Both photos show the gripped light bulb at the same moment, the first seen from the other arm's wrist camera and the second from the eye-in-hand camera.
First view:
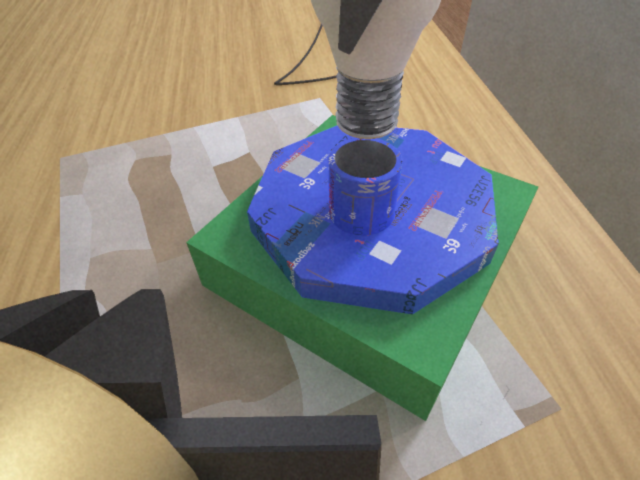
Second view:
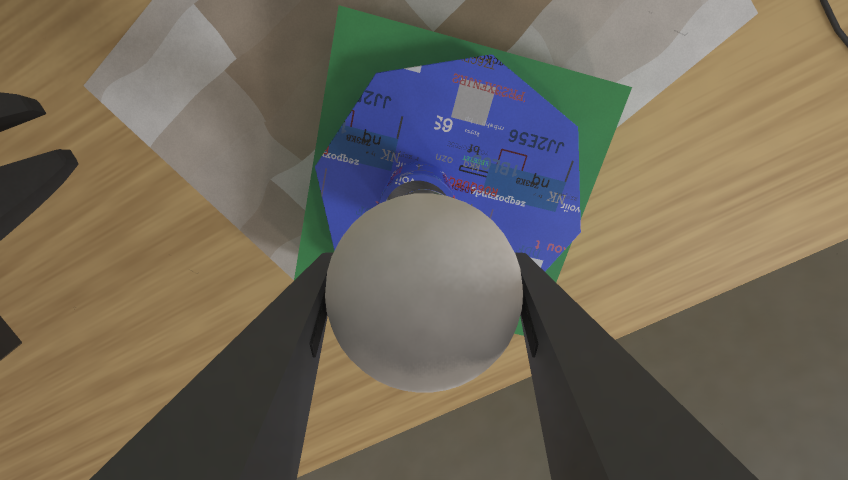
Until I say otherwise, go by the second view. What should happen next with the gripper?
Move the gripped light bulb 2 mm left and 1 mm away from the camera. Then guide it straight in.
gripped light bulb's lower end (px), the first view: (366, 122)
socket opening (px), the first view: (365, 158)
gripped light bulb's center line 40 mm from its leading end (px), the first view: (373, 23)
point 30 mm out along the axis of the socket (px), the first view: (369, 96)
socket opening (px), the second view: (417, 214)
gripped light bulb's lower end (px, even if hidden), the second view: (424, 223)
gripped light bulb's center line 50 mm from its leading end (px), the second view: (424, 282)
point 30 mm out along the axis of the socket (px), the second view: (416, 238)
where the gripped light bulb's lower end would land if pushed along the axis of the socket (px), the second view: (424, 211)
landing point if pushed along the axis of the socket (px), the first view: (364, 154)
